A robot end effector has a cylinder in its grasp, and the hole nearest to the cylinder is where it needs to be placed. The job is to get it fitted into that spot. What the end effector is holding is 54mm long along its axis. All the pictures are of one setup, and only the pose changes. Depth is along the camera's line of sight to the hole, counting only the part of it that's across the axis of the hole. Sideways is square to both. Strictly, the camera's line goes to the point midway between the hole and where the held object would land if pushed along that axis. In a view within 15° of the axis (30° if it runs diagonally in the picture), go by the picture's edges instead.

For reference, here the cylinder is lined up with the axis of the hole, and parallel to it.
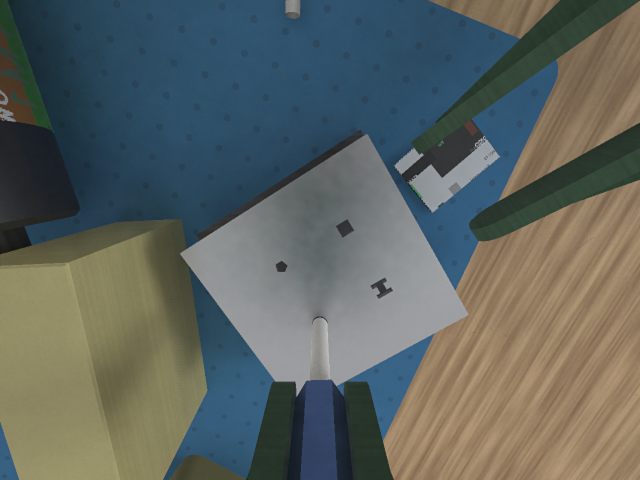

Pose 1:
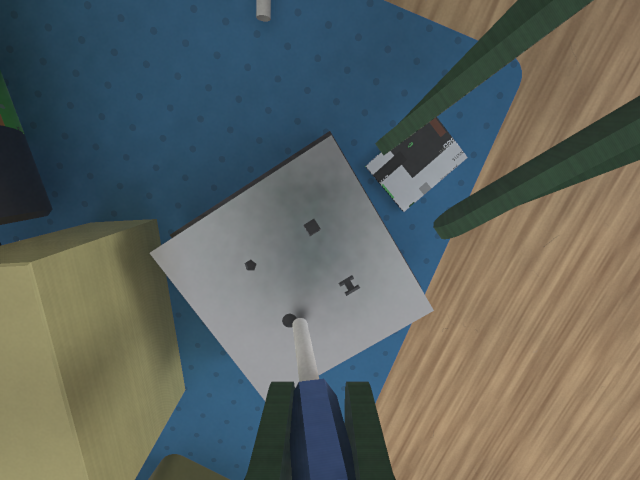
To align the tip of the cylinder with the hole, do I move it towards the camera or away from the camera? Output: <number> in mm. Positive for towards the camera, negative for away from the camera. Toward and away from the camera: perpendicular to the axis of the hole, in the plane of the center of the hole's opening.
-0.6
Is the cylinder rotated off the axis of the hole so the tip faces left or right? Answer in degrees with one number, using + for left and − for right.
7
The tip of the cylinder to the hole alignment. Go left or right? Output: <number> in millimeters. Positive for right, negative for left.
-3.3
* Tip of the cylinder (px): [299, 324]
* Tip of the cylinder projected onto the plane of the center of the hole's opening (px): [300, 319]
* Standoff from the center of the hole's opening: 3.2 mm

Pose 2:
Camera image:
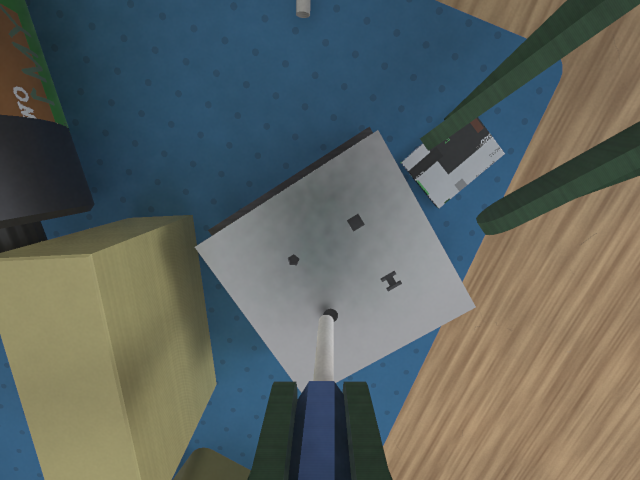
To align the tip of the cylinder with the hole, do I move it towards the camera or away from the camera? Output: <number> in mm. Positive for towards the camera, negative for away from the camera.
0.1
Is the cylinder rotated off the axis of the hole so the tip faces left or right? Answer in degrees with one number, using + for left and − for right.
-3
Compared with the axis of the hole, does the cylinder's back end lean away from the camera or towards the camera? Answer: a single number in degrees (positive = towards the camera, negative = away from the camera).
-2
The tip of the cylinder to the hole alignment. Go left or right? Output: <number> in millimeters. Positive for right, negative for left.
1.5
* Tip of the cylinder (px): [326, 321]
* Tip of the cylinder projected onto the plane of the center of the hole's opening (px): [325, 316]
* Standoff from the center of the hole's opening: 3.6 mm

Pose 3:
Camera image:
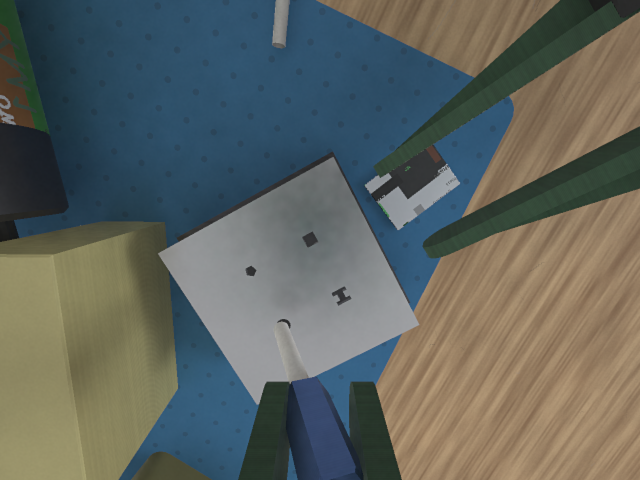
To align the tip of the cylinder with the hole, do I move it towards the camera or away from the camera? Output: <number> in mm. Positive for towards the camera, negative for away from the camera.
-3.6
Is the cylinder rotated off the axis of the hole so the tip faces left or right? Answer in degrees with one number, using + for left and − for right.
15
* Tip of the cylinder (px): [281, 328]
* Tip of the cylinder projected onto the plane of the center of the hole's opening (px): [284, 315]
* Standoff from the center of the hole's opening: 9.5 mm

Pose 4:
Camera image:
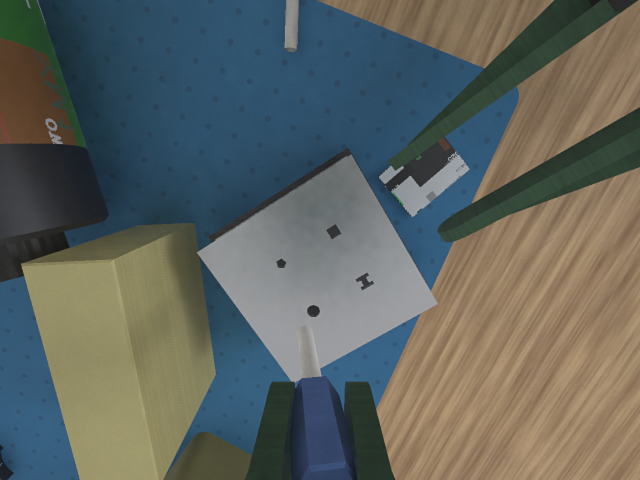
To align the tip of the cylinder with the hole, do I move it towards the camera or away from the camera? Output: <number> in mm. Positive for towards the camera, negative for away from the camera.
-2.0
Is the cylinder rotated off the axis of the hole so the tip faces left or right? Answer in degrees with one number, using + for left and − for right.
6
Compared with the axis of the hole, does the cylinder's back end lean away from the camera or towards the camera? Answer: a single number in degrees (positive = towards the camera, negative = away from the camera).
6
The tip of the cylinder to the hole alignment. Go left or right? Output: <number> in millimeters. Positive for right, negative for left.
2.3
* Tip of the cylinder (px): [305, 332]
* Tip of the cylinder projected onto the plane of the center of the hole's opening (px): [307, 305]
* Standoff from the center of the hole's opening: 19.2 mm

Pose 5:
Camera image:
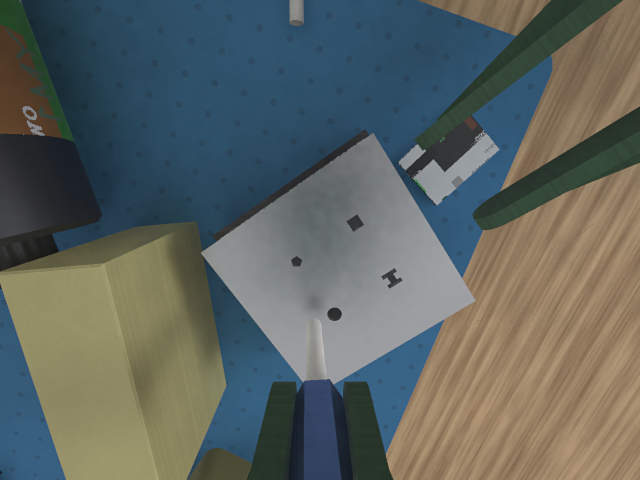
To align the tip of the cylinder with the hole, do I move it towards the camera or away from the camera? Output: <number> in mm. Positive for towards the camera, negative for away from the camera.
0.2
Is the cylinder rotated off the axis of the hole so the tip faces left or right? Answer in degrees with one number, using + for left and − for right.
3
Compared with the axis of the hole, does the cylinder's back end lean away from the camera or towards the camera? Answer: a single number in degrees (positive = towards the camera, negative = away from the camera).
0
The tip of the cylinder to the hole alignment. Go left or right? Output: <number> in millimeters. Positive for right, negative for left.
6.7
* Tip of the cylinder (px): [313, 325]
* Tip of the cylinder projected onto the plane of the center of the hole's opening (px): [314, 315]
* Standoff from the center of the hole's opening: 6.4 mm

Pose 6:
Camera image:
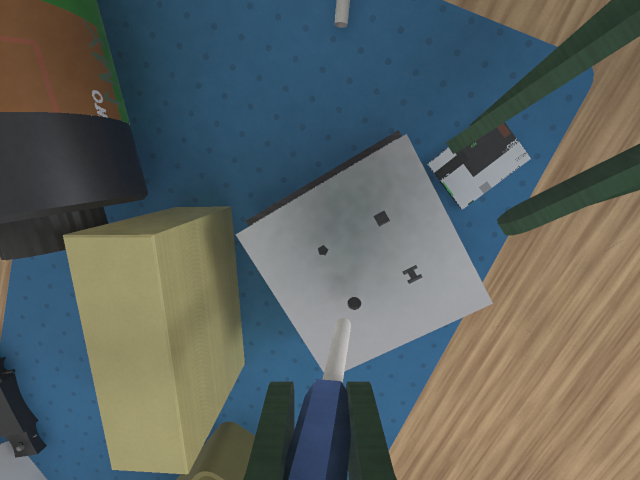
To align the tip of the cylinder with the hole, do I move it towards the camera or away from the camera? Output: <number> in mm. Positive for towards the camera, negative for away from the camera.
0.9
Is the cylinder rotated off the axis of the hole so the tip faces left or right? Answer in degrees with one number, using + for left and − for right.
-5
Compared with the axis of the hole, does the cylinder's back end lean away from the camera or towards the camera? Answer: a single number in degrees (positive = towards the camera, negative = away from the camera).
0
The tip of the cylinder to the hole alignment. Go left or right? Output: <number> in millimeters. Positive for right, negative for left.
3.5
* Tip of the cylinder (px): [343, 324]
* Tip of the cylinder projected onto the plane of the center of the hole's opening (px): [344, 305]
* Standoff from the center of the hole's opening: 13.3 mm

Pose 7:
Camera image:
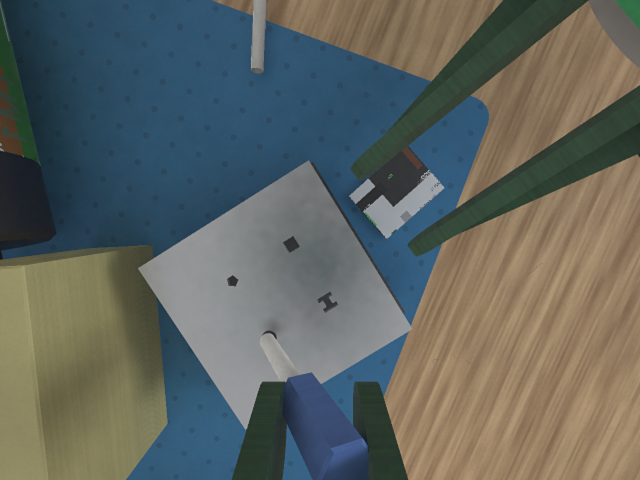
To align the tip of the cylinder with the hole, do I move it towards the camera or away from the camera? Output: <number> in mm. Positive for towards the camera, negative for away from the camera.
-1.0
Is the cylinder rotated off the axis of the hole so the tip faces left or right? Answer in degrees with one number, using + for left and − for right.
20
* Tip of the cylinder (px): [267, 340]
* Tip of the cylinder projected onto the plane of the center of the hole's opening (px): [269, 334]
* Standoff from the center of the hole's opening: 4.9 mm
